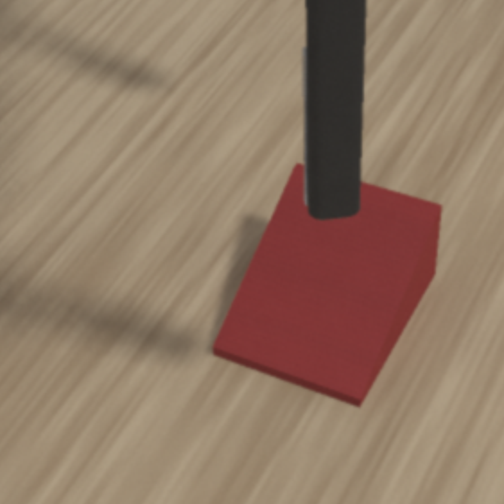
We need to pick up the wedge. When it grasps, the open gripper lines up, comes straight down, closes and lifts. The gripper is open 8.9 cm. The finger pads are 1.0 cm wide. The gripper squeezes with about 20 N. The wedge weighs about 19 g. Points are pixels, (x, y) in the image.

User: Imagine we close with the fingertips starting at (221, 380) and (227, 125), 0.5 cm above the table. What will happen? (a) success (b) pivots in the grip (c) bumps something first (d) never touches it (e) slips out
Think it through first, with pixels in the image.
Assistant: Way in: clear.
The fingers overlap it by 0.5 cm from their tips.
They meet a corner or a slope.
That's too steep for friction to hold.
Answer: e
